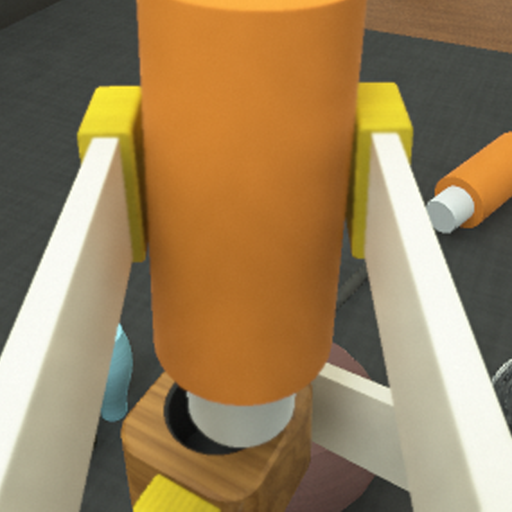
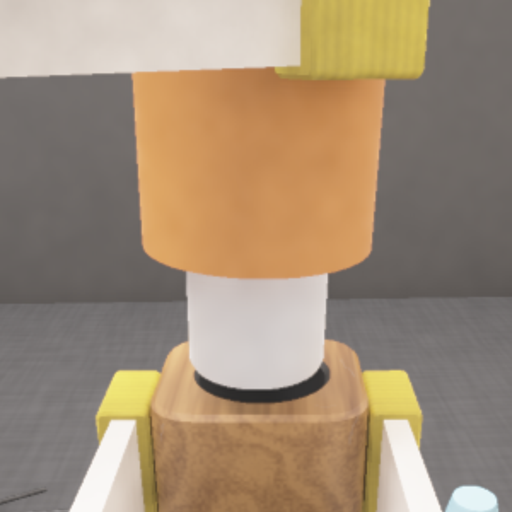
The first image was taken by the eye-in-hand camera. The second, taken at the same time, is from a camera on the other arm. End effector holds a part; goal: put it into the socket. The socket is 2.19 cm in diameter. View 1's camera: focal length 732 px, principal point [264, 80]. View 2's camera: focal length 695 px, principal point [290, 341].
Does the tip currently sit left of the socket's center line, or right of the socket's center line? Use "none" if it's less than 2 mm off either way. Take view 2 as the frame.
none
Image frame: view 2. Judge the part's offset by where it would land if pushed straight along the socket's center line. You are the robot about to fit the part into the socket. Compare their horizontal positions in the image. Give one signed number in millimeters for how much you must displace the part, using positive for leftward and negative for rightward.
-1 mm
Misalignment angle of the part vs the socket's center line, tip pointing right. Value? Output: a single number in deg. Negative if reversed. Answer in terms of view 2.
-1
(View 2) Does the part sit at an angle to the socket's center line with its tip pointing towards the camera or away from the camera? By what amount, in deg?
Away, 2 degrees
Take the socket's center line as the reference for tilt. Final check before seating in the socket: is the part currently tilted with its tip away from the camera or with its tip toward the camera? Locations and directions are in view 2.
It is tilted with its tip 2° away from the camera.
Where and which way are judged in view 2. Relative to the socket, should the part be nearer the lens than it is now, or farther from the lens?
Farther
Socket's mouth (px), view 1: [219, 404]
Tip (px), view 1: [241, 402]
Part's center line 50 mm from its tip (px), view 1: [246, 201]
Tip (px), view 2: [256, 359]
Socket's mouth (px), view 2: [262, 372]
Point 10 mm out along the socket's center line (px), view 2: [261, 317]
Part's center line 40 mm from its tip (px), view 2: [259, 99]
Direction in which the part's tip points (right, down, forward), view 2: [-0.03, 0.91, 0.42]
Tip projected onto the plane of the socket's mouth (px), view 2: [256, 387]
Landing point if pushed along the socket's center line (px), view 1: [242, 419]
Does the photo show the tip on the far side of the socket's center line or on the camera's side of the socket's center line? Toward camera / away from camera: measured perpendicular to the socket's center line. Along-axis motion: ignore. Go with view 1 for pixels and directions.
Camera's side
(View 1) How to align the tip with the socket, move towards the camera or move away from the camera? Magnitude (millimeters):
Away, 4 mm
